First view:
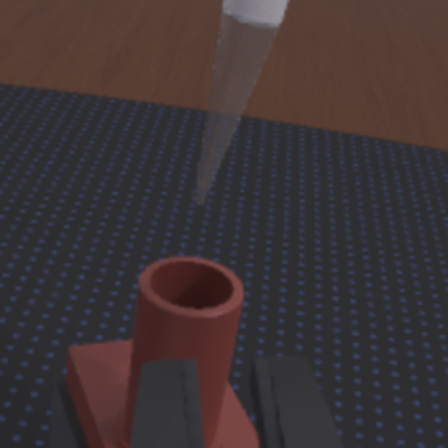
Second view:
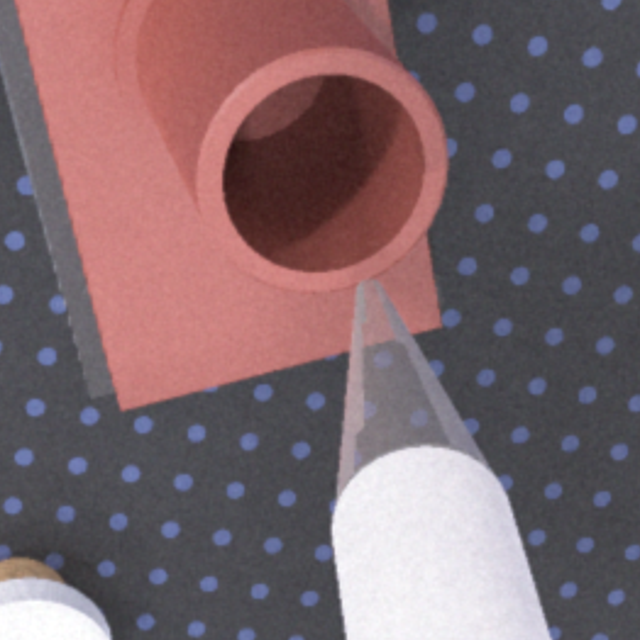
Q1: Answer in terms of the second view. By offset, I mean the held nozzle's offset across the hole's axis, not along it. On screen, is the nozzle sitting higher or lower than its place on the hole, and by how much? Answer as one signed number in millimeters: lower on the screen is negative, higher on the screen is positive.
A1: -4 mm

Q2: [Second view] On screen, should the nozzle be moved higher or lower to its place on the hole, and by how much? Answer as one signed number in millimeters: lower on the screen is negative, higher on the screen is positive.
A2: +4 mm

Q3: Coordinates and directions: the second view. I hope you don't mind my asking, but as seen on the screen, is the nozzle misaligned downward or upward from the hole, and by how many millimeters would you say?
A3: Downward, 4 mm

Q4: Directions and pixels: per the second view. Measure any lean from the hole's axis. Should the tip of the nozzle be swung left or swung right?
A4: It should be swung left.
